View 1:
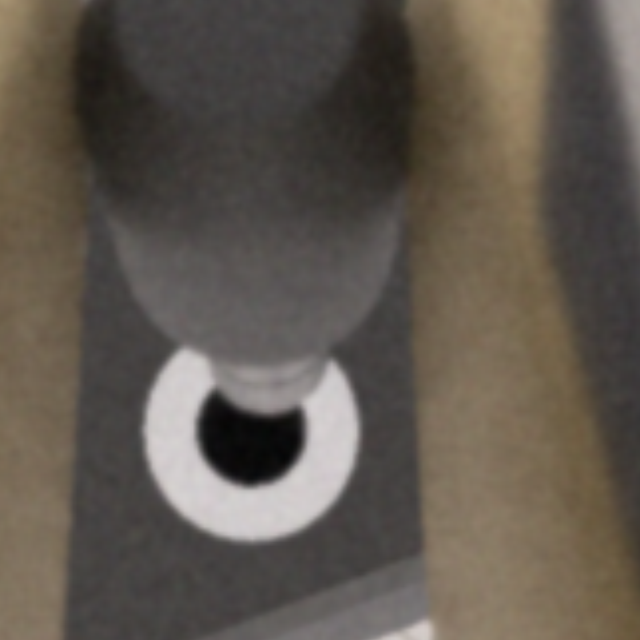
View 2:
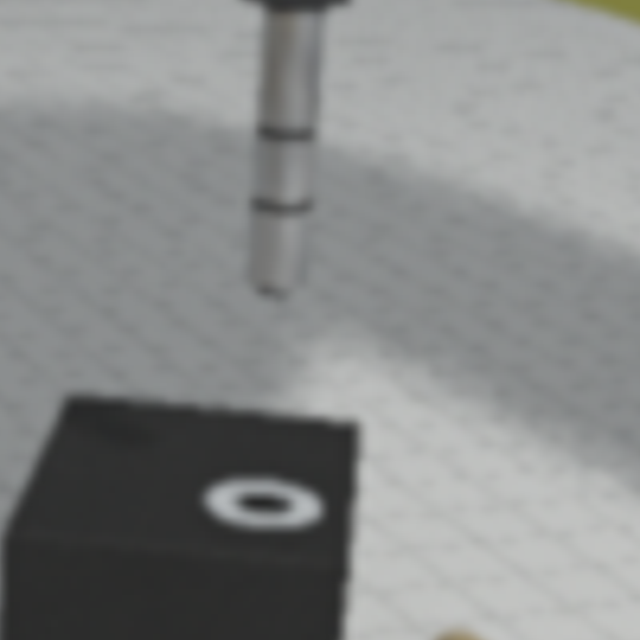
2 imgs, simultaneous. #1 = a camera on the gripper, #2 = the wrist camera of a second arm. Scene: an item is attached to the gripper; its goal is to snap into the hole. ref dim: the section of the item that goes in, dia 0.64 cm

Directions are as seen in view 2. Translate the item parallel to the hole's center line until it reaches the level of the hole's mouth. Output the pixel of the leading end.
(258, 499)
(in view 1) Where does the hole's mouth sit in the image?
(251, 429)
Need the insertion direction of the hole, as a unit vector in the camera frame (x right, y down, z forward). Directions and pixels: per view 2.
[-0.07, 0.93, 0.37]
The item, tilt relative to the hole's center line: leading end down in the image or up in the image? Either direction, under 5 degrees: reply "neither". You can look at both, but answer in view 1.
neither
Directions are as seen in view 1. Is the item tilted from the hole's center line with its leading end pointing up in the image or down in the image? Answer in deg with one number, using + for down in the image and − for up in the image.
1
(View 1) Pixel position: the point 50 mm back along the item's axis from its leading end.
(245, 104)
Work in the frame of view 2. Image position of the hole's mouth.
(263, 503)
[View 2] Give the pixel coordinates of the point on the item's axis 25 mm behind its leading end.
(291, 49)
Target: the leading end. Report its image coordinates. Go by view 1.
(268, 352)
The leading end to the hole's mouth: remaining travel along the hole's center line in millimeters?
23 mm
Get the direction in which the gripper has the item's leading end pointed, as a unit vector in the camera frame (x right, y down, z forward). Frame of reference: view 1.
[0.02, 0.38, 0.92]
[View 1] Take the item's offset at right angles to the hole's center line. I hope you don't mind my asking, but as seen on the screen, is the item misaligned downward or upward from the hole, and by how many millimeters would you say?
Upward, 1 mm
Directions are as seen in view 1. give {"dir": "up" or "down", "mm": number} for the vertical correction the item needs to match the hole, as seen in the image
{"dir": "down", "mm": 1}
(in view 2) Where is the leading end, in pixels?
(276, 290)
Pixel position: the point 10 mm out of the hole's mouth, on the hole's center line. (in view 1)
(250, 407)
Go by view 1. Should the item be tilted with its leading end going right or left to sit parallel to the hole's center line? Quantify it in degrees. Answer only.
Left, 1 degree
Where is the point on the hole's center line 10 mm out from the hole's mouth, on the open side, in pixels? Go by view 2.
(271, 416)
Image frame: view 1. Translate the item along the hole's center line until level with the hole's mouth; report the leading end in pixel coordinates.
(268, 411)
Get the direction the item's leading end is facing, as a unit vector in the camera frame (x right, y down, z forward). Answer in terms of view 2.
[-0.04, 0.93, 0.37]
